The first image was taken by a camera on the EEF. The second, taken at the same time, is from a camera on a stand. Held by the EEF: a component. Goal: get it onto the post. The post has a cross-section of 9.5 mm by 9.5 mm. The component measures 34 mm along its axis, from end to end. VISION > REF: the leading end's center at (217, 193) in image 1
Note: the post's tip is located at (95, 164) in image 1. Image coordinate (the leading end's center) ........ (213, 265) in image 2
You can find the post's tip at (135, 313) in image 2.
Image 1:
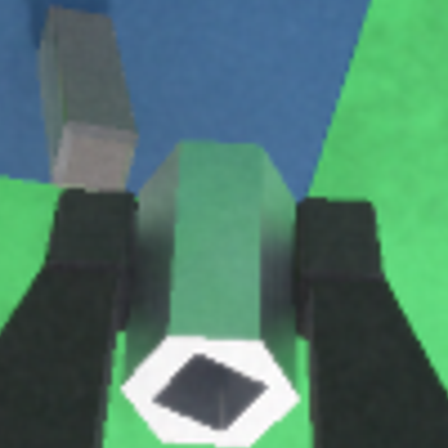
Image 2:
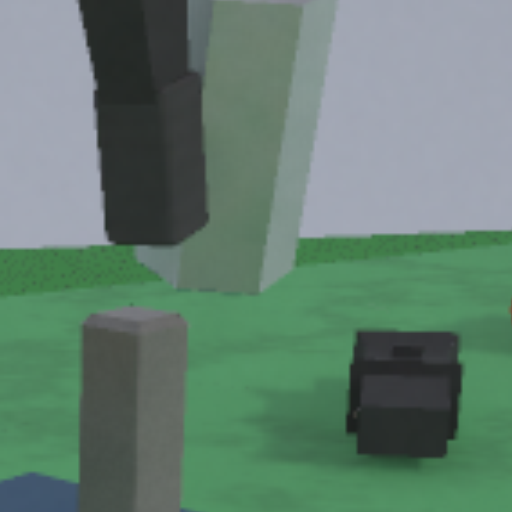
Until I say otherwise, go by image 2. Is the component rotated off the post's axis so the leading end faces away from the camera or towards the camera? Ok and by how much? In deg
12.9° away

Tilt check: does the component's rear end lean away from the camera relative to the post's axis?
no

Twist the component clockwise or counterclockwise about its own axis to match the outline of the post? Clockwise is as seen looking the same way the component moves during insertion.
counterclockwise

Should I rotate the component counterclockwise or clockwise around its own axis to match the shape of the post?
counterclockwise

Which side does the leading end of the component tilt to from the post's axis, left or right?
left

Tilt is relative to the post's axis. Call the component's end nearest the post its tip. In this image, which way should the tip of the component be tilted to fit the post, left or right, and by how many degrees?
Right, 4.9 degrees

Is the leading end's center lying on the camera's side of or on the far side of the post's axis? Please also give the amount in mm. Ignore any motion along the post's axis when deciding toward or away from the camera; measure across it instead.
12.3 mm to the far side

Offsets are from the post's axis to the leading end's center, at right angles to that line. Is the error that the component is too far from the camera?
Yes
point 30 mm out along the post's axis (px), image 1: (118, 297)
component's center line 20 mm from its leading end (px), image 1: (213, 304)
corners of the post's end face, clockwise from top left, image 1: (71, 132), (132, 141), (118, 195), (58, 186)
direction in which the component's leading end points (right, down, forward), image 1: [0.02, -0.66, 0.75]
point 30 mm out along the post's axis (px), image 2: (143, 46)
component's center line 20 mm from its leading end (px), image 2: (236, 104)
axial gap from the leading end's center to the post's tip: 3.7 mm
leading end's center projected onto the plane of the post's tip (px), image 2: (212, 295)
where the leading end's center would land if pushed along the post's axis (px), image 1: (213, 179)
